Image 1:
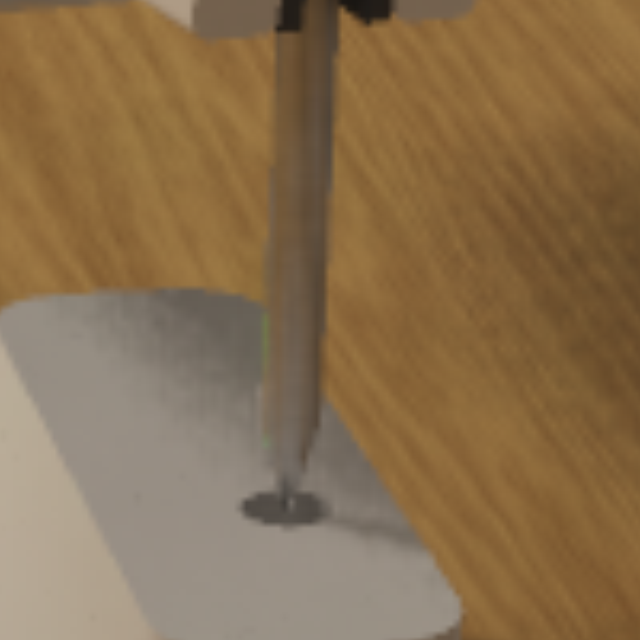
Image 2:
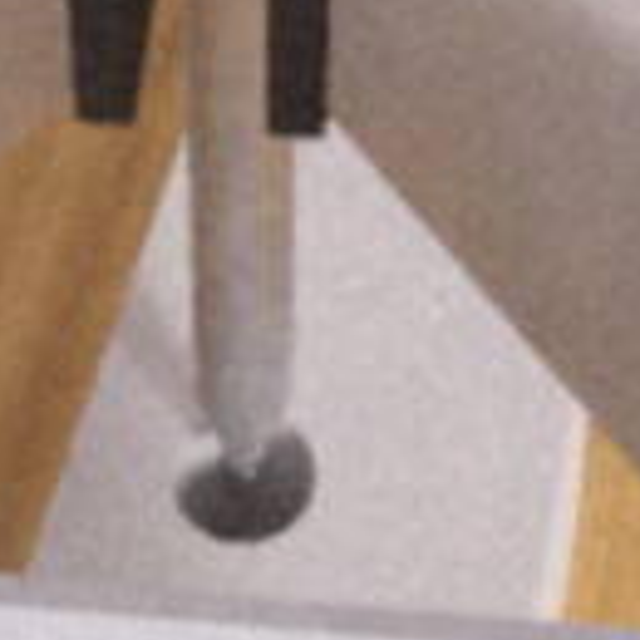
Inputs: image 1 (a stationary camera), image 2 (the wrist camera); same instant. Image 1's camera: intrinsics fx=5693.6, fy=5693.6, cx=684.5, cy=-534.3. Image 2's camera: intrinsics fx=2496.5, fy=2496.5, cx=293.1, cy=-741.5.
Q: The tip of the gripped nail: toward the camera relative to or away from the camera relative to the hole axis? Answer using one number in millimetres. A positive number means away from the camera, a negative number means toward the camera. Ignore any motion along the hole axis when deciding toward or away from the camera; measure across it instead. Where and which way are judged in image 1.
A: 0.0
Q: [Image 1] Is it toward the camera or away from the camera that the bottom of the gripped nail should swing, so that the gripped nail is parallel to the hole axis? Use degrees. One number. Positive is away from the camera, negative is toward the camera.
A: 0
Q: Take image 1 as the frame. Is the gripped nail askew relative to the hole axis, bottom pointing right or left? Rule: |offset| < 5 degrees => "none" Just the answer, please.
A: none
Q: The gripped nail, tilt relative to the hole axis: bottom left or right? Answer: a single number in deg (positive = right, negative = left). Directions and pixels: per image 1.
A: 0
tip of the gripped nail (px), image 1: (286, 506)
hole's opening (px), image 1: (287, 508)
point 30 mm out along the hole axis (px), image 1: (302, 174)
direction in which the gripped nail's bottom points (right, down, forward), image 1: [-0.06, 0.98, 0.20]
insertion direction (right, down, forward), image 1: [-0.06, 0.98, 0.20]
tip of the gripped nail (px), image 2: (244, 473)
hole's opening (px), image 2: (243, 474)
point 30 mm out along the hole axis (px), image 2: (239, 92)
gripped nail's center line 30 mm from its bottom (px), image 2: (240, 92)
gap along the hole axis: 0.2 mm
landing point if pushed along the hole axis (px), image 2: (244, 474)
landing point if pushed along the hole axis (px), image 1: (286, 508)
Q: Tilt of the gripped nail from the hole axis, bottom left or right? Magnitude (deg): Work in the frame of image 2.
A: 0 degrees
